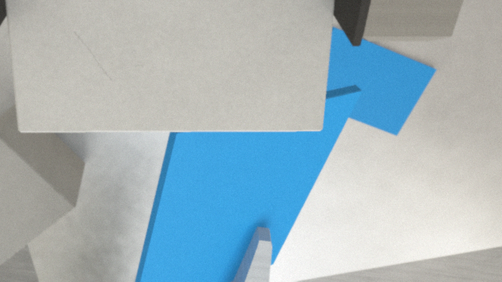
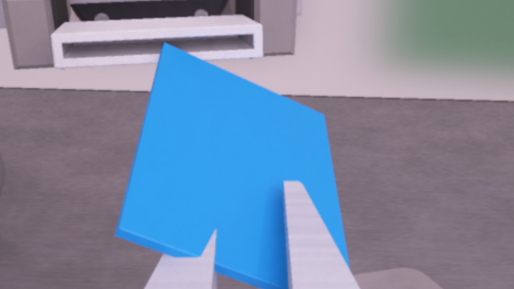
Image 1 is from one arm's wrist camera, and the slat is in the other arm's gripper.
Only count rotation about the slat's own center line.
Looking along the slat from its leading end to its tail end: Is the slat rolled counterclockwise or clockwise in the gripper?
counterclockwise
